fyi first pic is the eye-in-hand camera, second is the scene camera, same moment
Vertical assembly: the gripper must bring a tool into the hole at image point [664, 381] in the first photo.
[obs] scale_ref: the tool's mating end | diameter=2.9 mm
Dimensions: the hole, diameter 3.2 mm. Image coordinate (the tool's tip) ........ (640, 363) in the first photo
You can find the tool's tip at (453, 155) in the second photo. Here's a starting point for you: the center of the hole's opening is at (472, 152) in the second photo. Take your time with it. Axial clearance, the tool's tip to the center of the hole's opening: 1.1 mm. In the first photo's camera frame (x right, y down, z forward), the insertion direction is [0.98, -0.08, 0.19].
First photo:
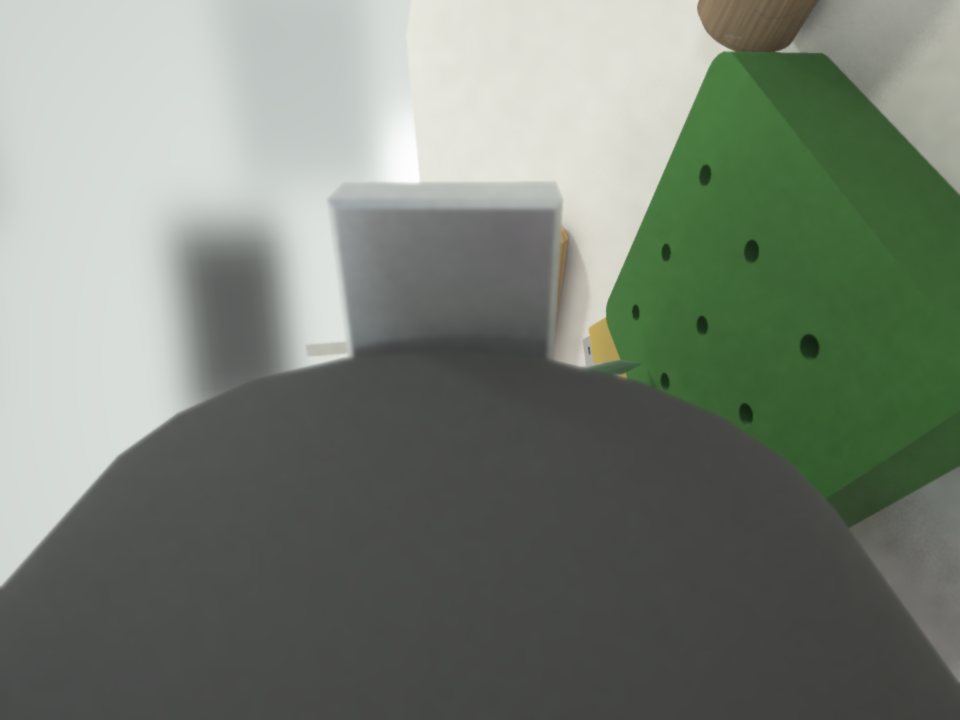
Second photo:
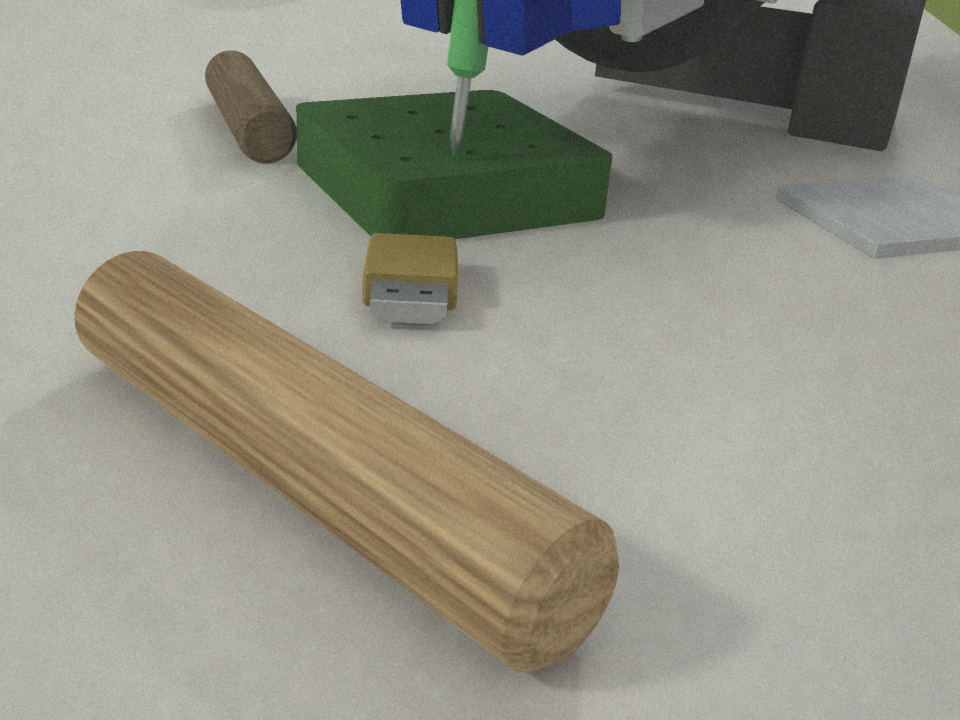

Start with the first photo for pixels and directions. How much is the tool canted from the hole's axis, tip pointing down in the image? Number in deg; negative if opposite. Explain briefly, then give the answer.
Tip at (640, 363)
10 mm back along its center line: (593, 372)
If it were straight, that would be at (591, 368)
The difference has a component of 3.9 px down in the image
At about 5.31 px/mm, that's 3.9 / 5.31 = 0.7 mm
Its tail end leans asin(0.7 / 10) = 4° that way, so its tip points up in the image
So: -4

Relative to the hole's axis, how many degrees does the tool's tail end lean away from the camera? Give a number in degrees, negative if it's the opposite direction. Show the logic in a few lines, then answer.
Tip at (640, 363)
10 mm back along its center line: (593, 372)
If it were straight, that would be at (591, 368)
The difference has a component of 1.3 px towards the camera
At about 2.0 px/mm, that's 1.3 / 2.0 = 0.6 mm
Its tail end leans asin(0.6 / 10) = 3° that way, so its tip points away from the camera
So: -3

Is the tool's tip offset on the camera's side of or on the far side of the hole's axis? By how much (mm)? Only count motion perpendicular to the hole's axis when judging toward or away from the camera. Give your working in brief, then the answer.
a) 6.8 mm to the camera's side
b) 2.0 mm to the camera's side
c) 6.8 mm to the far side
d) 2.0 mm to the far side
The first photo: tip at (640, 363), hole at (664, 381)
The second photo: tip at (453, 155), hole at (472, 152)
Let g be the gap along the axis, d the offset away from the first photo's camera, and s the offset downward in the first photo
s ≈ -3.7 mm
In the first photo it looks 4.1 mm out along the axis: 0.88 g + 0.47 d + 0.01 s = 4.1
In the second photo it looks -1.0 mm out along the axis: 0.95 g - 0.31 d - 0.02 s = -1.0
Solving: g = 1.1 mm, d = 6.8 mm
So: c
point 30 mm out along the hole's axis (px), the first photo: (504, 397)
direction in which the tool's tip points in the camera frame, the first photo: [0.95, -0.15, 0.26]
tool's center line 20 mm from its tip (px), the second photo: (466, 64)
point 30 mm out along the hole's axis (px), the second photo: (481, 16)
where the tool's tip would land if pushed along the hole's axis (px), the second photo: (453, 160)
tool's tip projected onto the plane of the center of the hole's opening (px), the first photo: (645, 363)

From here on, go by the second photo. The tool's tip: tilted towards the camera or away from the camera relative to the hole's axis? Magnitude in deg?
4 degrees towards

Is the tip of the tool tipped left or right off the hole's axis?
left

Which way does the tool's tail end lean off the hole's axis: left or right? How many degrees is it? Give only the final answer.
4 degrees right

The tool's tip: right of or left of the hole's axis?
left
